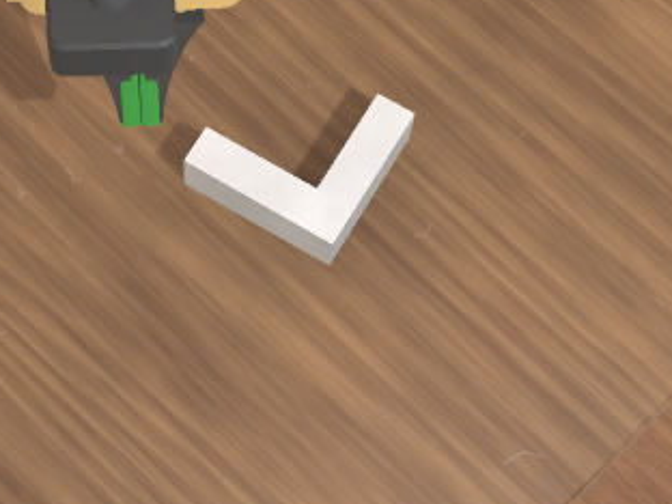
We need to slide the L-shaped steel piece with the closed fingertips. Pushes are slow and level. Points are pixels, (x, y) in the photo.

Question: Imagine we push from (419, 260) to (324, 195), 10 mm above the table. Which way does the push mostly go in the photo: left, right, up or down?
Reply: left

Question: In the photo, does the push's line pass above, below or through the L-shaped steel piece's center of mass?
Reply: Through it

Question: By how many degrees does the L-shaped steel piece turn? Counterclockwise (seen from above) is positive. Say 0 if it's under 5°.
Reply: 0
